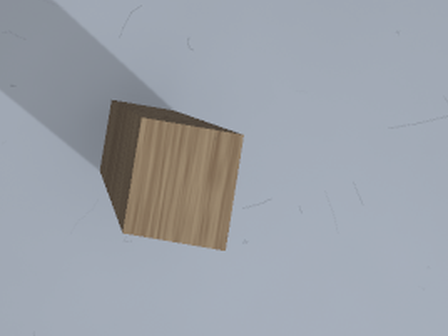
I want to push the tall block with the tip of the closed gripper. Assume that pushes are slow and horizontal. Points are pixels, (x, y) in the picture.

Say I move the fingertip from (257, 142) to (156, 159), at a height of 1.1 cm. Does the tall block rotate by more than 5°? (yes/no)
yes
